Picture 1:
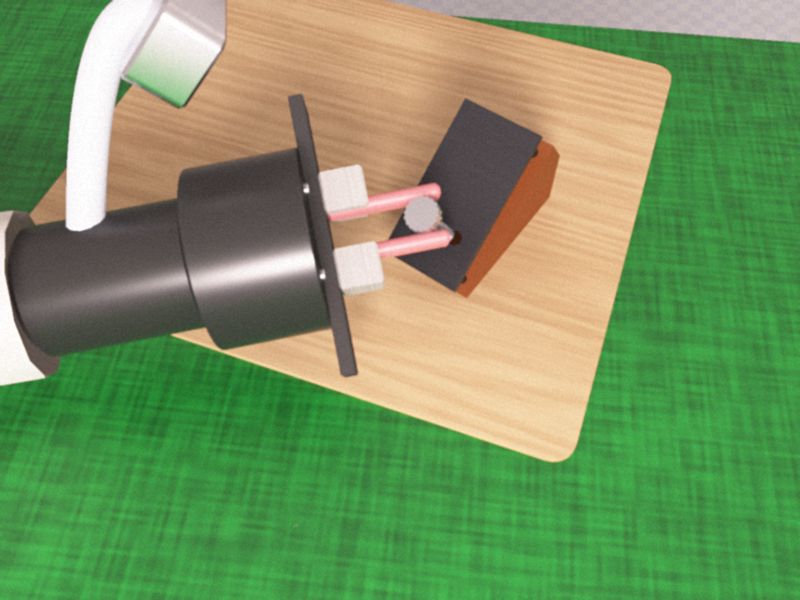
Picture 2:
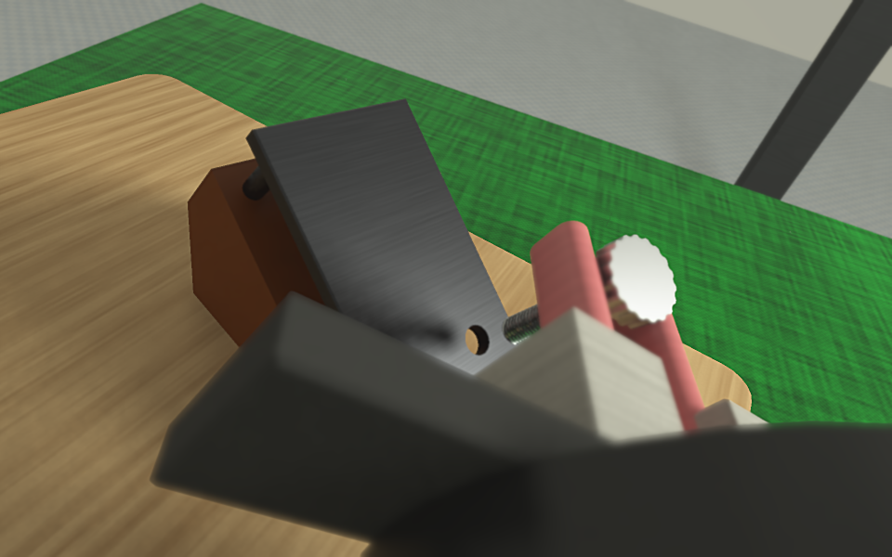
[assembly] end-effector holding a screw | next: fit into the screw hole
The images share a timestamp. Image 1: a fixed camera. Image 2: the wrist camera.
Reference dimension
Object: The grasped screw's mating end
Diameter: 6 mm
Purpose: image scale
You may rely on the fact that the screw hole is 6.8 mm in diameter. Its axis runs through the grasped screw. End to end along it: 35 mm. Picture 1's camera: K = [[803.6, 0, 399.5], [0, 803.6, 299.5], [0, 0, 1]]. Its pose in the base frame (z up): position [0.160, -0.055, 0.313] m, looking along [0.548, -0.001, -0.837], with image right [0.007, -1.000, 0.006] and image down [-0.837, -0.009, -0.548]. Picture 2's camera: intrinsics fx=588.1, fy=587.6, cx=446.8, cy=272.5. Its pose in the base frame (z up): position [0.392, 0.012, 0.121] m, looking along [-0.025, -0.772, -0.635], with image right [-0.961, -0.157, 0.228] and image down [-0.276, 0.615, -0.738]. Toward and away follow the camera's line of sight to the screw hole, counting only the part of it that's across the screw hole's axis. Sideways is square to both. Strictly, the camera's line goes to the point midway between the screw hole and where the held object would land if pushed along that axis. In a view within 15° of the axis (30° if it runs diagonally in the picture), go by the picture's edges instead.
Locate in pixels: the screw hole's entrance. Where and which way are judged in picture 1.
[454, 237]
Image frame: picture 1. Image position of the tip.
[447, 234]
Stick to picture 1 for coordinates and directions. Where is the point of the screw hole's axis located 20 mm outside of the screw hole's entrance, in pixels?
[441, 232]
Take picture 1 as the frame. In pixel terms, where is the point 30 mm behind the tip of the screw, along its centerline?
[425, 216]
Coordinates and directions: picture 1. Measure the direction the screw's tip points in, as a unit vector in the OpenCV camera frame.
[0.34, 0.16, 0.92]
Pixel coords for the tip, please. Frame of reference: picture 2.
[513, 330]
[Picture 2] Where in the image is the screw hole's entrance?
[477, 339]
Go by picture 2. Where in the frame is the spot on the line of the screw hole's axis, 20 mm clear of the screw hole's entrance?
[542, 322]
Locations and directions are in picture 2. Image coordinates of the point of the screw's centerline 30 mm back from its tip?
[621, 286]
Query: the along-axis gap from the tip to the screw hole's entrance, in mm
11.5 mm
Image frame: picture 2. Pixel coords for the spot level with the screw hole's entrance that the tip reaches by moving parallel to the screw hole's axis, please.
[477, 340]
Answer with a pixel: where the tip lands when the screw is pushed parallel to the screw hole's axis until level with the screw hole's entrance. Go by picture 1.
[454, 238]
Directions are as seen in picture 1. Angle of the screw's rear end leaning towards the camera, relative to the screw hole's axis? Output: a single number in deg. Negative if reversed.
-3.2
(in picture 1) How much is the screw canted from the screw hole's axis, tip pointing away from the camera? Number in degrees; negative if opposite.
-3.2
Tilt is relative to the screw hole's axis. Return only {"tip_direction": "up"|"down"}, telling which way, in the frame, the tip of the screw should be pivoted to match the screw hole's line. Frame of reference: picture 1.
{"tip_direction": "up"}
